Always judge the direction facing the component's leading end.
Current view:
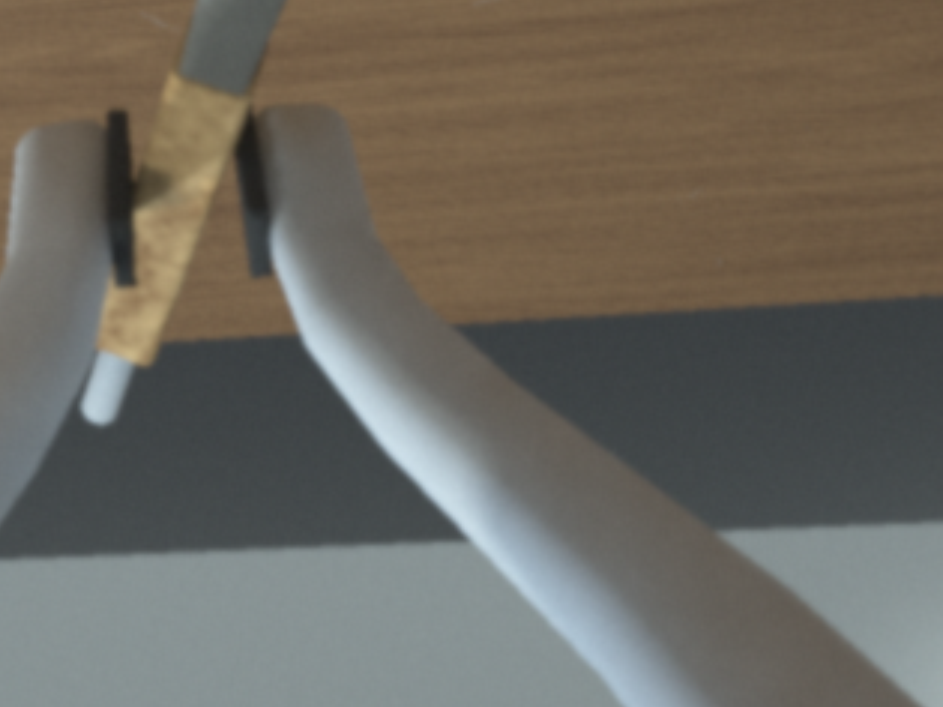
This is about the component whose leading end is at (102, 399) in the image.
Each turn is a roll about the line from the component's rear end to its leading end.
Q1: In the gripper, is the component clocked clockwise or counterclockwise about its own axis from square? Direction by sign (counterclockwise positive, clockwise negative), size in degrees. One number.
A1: 18
